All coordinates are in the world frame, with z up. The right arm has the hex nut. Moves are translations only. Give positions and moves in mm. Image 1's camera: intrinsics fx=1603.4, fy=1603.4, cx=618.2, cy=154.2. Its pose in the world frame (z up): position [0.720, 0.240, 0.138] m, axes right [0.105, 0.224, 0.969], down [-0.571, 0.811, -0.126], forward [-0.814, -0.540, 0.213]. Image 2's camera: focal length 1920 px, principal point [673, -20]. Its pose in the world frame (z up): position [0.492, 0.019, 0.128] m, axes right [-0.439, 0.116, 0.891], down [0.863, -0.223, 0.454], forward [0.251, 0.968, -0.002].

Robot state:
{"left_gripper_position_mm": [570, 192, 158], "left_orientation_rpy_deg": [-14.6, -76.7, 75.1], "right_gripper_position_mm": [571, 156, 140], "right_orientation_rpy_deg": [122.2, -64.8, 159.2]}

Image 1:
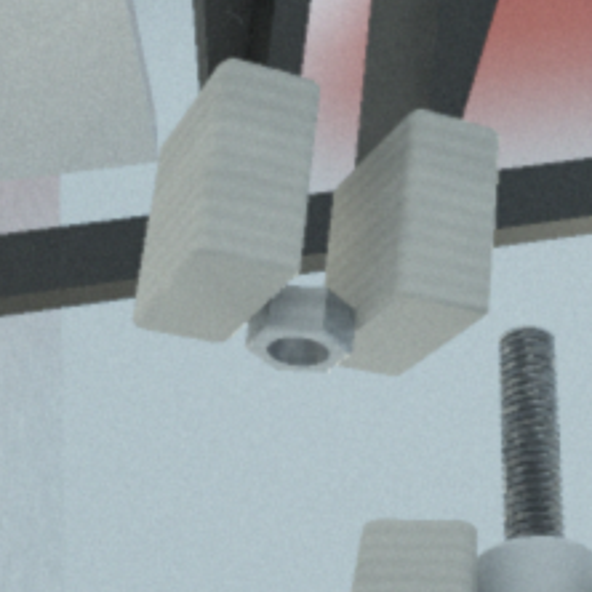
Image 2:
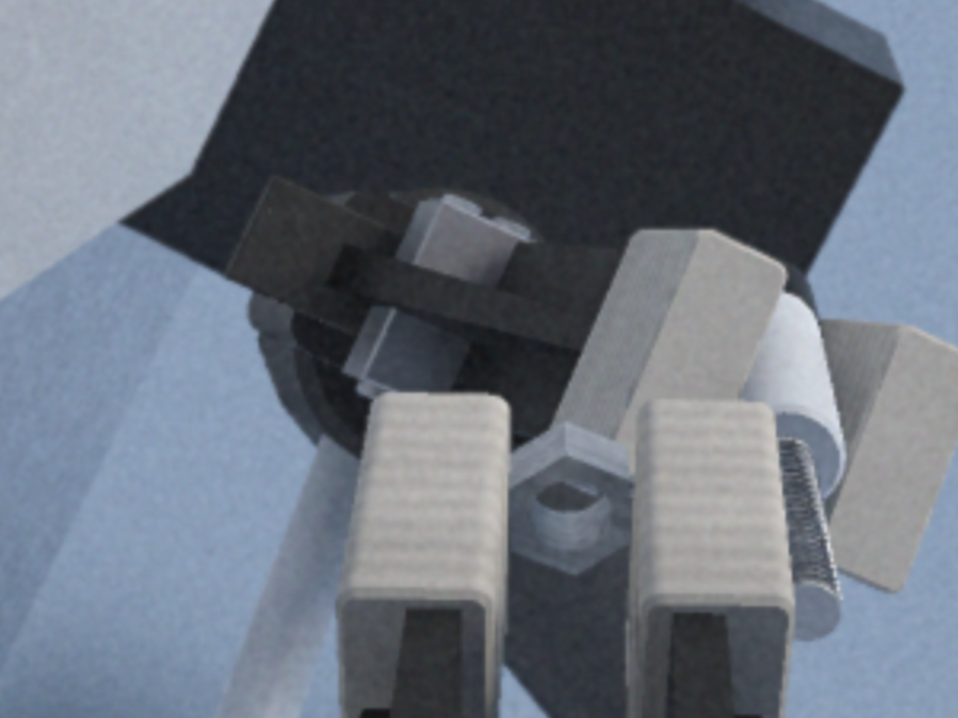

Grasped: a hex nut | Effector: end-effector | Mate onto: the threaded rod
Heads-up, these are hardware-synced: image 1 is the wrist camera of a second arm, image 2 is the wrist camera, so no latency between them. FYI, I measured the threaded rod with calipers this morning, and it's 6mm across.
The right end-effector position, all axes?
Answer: [571, 156, 140]

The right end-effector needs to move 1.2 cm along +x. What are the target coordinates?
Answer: [583, 156, 140]
